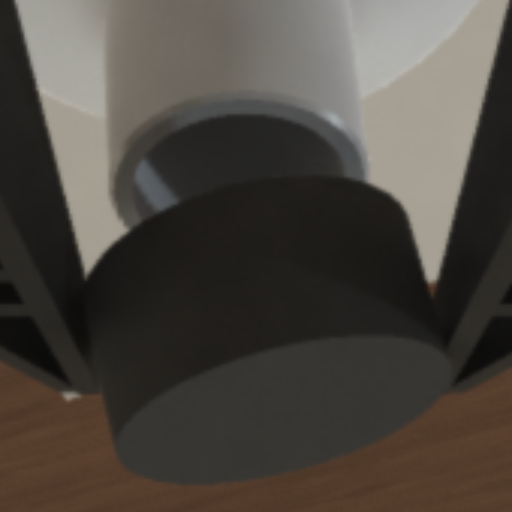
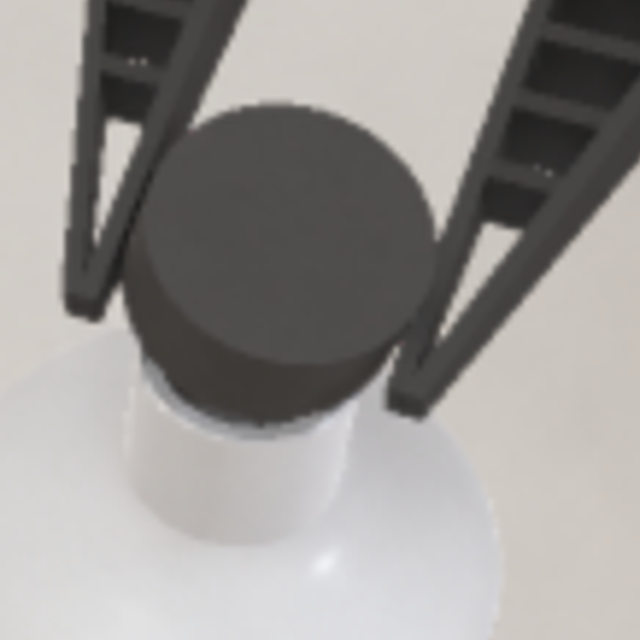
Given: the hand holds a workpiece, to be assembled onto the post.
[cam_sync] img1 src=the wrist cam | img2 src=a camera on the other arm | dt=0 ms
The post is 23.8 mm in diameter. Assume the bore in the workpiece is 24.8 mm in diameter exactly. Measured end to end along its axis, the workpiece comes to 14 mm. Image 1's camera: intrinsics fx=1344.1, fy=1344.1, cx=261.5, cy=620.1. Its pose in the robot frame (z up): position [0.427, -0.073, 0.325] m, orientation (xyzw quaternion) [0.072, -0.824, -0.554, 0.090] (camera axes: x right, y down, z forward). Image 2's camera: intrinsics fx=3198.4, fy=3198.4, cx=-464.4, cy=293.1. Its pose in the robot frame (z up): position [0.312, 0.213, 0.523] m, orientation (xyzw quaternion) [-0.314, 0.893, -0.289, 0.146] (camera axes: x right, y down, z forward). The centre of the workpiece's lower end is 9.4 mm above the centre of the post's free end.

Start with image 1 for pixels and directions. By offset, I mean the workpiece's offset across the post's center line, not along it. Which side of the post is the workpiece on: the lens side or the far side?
the lens side
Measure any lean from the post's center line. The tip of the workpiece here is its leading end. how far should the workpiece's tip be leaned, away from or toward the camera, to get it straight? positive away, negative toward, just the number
+9°
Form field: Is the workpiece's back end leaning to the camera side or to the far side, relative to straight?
The back end leans 9° to the far side.
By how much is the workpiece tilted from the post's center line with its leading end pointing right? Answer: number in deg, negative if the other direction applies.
-9
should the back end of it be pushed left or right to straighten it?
left
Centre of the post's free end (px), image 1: (239, 191)
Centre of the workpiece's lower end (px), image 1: (246, 270)
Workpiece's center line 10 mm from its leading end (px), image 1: (273, 373)
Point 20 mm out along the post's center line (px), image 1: (254, 380)
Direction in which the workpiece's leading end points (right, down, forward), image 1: [-0.23, -0.95, 0.22]
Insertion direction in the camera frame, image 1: [-0.07, -0.93, 0.37]
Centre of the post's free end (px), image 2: (249, 352)
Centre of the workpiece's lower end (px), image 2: (261, 291)
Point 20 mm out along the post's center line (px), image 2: (268, 235)
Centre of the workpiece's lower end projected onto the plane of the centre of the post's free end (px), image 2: (252, 345)
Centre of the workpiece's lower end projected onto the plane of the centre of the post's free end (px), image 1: (239, 183)
